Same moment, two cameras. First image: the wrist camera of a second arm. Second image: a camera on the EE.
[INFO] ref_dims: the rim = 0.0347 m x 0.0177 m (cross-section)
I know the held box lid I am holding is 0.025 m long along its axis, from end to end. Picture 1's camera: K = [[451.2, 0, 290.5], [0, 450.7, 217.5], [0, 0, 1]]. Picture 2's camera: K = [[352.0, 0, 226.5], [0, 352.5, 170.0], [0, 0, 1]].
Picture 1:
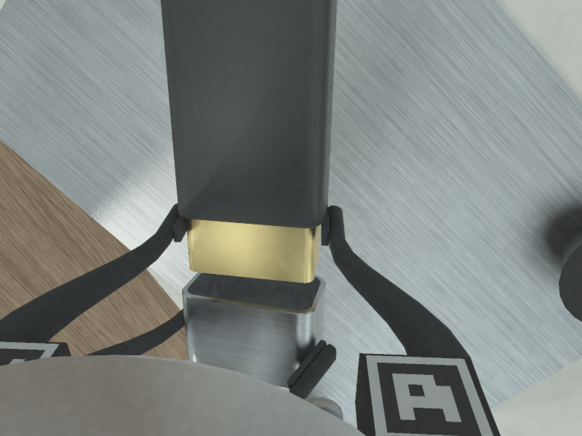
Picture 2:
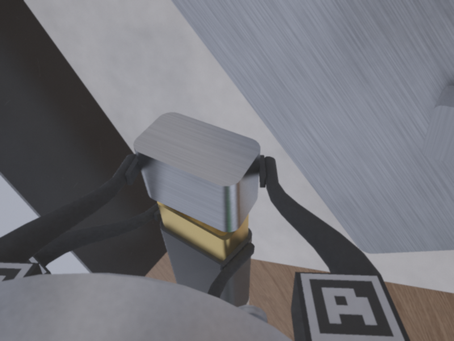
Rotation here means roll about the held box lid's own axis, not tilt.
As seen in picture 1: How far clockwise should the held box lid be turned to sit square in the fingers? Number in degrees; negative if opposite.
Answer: 26
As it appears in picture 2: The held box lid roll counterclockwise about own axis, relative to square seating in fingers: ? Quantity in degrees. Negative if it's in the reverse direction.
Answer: -26
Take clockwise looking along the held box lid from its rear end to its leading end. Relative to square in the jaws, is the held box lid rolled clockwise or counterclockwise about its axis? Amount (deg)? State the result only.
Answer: 26° clockwise
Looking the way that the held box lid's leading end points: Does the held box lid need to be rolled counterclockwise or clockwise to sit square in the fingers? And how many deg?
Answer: 26° counterclockwise
